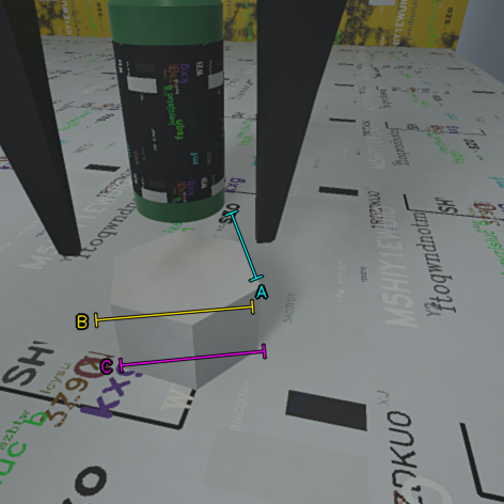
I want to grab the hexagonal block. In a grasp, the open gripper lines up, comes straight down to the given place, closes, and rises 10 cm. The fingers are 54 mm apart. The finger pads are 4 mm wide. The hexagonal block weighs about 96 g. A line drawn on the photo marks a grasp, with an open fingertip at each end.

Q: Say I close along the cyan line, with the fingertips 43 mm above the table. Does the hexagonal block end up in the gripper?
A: No
